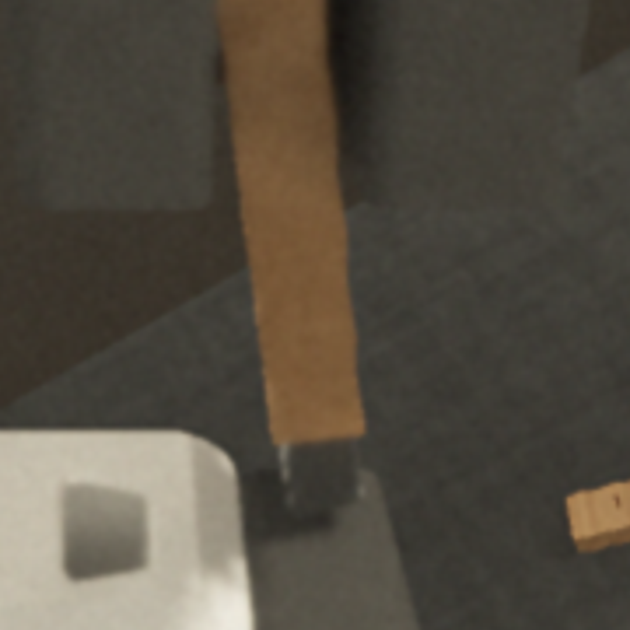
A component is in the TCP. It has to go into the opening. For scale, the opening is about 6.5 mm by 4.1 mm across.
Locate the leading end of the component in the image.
(320, 473)
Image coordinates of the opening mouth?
(106, 526)
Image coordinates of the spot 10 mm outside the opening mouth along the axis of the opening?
(111, 368)
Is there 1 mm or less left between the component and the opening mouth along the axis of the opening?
Yes
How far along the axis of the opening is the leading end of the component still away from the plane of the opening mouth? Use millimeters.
0 mm
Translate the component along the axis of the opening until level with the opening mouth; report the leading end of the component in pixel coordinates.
(319, 479)
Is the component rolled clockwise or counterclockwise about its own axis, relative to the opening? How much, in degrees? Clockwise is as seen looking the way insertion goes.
0 degrees
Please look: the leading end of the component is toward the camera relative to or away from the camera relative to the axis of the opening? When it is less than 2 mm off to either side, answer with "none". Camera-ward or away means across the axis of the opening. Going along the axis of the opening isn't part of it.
Away
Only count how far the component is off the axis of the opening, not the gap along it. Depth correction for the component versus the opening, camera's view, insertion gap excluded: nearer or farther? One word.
nearer
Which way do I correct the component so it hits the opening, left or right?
left
